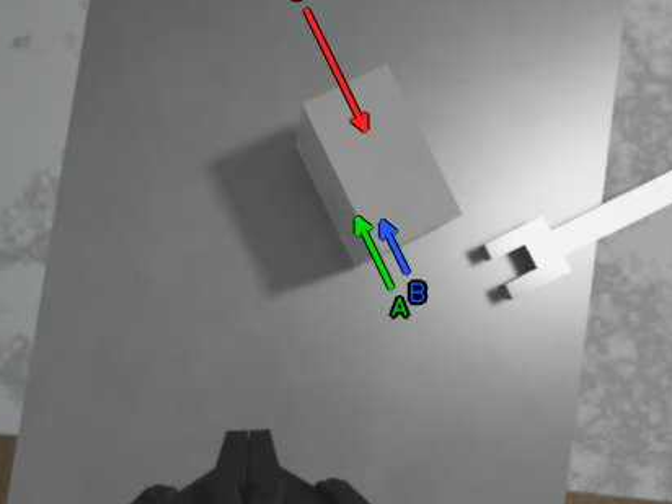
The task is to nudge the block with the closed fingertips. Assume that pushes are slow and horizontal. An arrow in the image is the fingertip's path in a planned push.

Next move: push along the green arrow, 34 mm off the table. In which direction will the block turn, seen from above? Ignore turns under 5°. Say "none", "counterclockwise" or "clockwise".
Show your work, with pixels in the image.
The push goes from (391, 287) to (357, 219).
In the image, it goes mostly up.
The center of mass is at (369, 176). Projected to the push's height, it's at (372, 172).
The push's line passes left of the center of mass.
Pushing up, left of the center of mass, turns it clockwise.
Answer: clockwise
